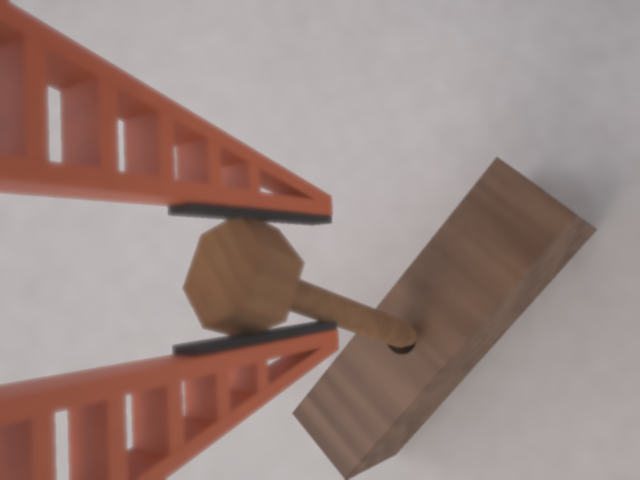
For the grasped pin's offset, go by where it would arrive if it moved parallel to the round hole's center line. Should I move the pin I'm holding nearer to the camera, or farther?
I should move it farther.

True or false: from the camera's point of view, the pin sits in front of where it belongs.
True

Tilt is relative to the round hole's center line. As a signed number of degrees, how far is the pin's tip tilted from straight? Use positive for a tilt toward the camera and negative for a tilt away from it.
+6°

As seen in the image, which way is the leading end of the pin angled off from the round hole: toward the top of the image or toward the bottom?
bottom
